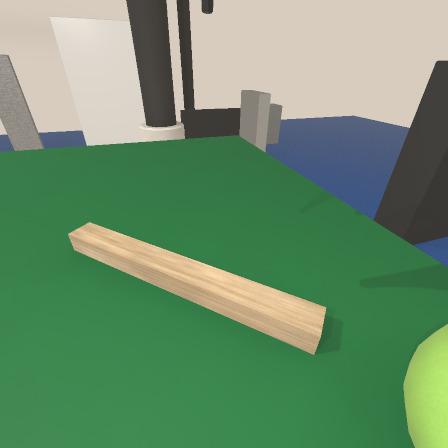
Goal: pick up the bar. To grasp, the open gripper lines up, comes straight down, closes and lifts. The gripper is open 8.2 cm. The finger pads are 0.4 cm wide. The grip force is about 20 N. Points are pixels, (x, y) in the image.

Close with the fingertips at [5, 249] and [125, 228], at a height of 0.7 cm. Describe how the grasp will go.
A finger catches its edge, and pushes it aside.
